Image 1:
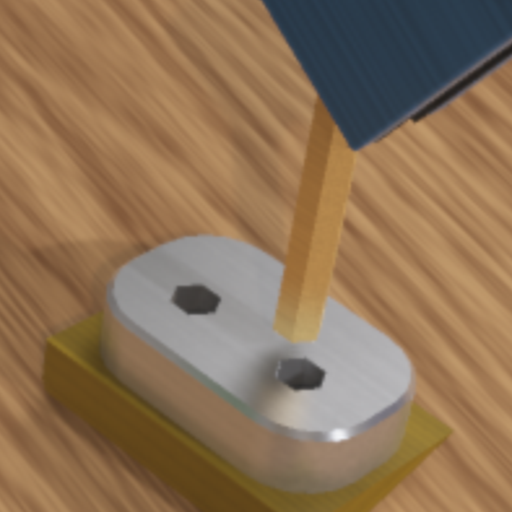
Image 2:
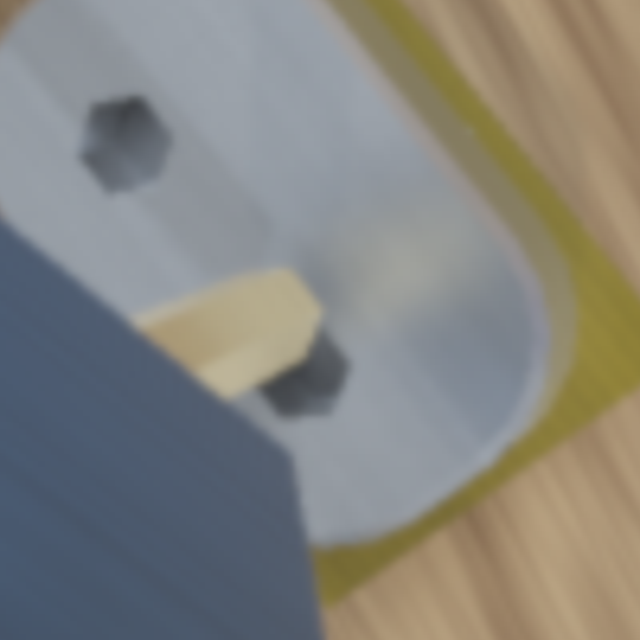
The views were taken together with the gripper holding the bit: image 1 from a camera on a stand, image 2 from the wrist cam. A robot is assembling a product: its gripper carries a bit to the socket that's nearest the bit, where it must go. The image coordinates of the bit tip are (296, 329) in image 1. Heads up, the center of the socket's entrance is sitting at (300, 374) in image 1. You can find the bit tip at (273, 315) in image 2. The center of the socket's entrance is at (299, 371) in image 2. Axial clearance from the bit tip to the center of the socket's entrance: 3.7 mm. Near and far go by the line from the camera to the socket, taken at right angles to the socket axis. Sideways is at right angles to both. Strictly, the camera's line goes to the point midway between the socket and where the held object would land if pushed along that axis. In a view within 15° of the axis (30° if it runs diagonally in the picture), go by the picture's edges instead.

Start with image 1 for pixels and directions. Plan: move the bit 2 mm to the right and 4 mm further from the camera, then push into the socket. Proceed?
No. That move goes the wrong way. Move the bit 2 mm to the right and 4 mm nearer to the camera. Then push it straight in.
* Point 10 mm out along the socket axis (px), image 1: (313, 309)
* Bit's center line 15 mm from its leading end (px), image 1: (316, 229)
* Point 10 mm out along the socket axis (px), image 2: (248, 398)
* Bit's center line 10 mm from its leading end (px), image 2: (219, 340)
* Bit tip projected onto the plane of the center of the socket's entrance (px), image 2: (291, 307)
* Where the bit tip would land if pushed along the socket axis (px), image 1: (292, 353)
